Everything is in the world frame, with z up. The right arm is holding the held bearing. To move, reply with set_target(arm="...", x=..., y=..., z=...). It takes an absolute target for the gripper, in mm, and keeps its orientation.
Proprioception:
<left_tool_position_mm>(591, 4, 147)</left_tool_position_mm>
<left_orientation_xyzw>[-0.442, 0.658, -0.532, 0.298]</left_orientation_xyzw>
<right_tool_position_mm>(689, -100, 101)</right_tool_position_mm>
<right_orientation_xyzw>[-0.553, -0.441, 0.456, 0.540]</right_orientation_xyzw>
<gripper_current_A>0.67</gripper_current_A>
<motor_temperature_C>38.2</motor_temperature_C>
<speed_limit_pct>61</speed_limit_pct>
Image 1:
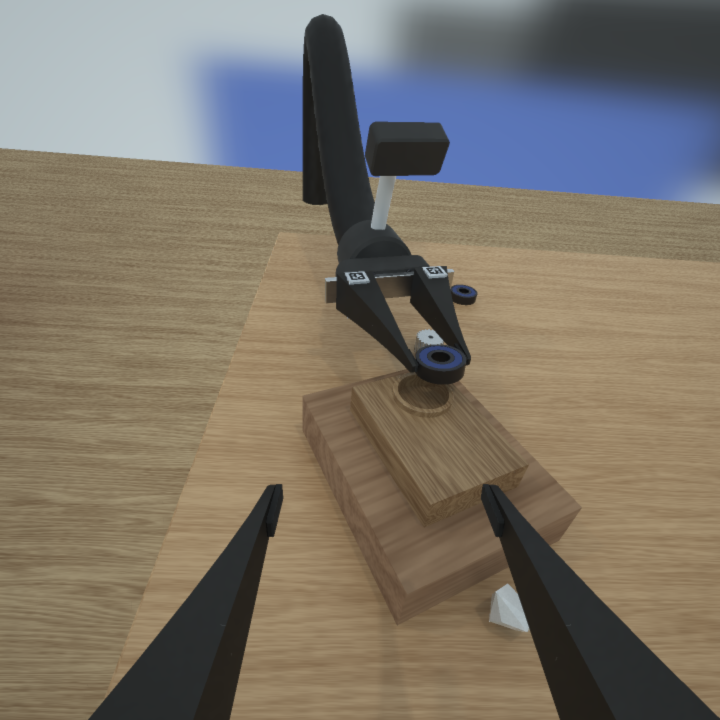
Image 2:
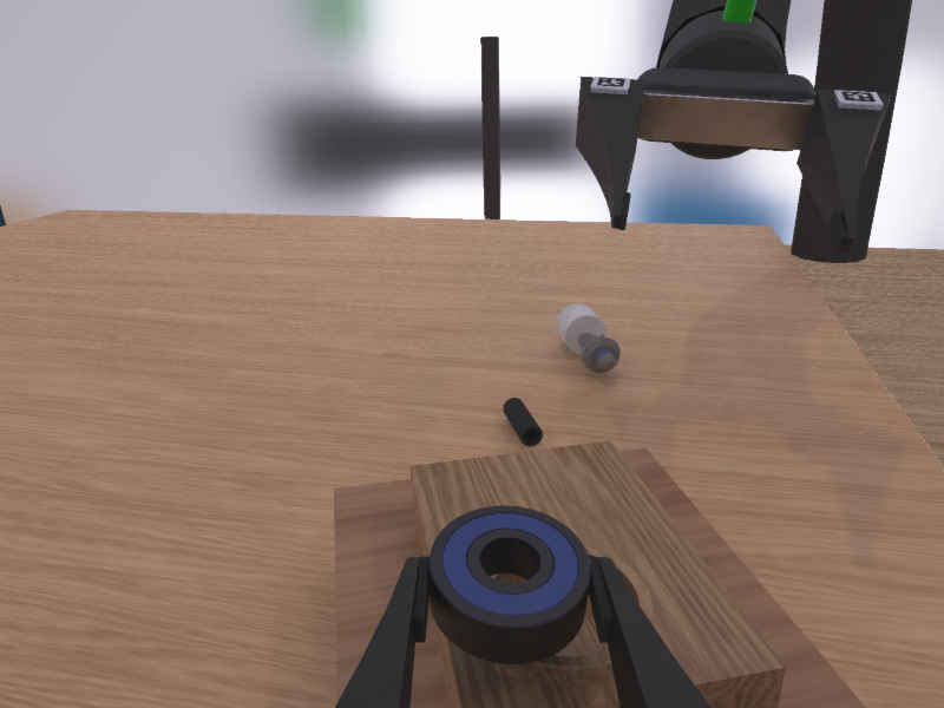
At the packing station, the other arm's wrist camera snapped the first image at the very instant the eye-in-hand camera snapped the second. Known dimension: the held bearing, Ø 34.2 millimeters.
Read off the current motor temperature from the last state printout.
38.2 C
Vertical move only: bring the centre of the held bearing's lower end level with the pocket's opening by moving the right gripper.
set_target(arm="right", x=689, y=-100, z=92)
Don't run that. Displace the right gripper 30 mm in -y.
set_target(arm="right", x=689, y=-130, z=101)
